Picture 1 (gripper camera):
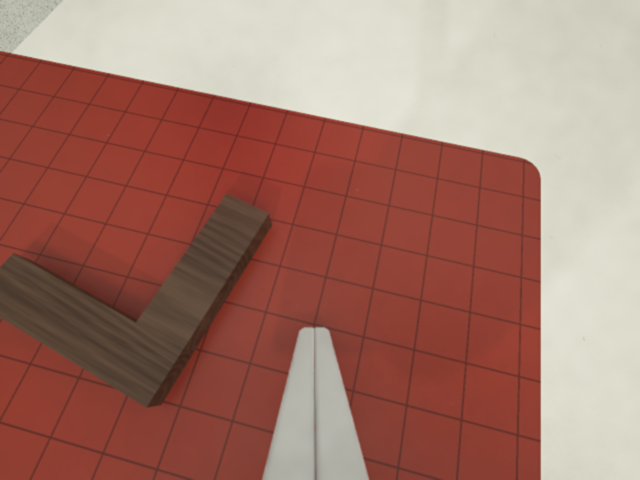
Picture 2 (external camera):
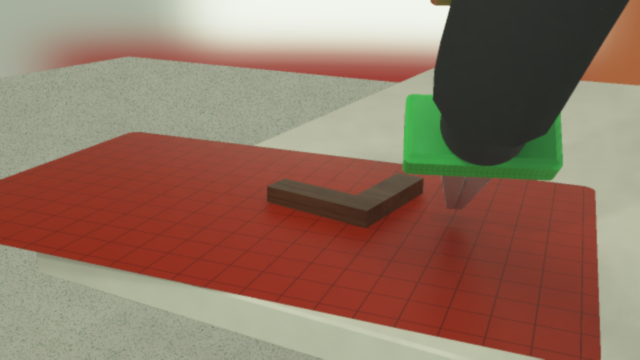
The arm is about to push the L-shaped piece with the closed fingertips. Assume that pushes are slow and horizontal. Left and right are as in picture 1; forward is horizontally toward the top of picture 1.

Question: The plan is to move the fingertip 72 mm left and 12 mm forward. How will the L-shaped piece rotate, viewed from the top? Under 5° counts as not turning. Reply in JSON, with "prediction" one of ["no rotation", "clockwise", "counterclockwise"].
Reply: {"prediction": "no rotation"}

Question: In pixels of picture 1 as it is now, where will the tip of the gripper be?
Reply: (167, 303)

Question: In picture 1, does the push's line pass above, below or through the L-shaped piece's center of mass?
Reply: Through it
